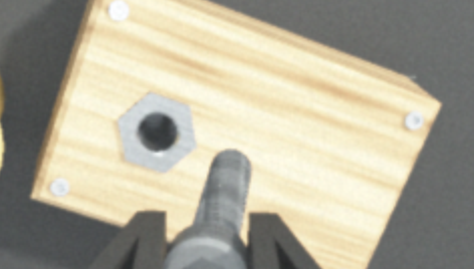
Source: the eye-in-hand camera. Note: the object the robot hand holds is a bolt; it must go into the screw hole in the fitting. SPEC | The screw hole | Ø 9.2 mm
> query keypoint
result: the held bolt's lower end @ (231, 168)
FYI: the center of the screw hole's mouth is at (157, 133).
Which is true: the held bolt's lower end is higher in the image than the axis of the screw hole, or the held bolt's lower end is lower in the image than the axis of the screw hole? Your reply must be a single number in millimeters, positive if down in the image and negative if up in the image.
-7.6
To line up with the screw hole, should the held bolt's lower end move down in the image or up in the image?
down
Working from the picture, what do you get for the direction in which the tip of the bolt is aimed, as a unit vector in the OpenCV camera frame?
[0.08, -0.44, 0.89]
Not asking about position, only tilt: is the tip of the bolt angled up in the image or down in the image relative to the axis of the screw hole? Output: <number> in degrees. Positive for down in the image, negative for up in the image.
-2
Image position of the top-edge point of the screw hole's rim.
(157, 114)
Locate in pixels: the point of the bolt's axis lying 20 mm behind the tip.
(222, 206)
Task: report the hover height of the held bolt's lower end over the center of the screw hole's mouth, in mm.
53.9
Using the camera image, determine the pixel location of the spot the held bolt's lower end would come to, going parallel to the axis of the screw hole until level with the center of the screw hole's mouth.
(203, 100)
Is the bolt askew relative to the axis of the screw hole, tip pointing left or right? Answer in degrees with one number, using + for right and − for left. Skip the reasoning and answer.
11
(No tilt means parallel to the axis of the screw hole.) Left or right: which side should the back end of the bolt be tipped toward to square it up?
Right
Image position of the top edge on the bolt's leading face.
(231, 148)
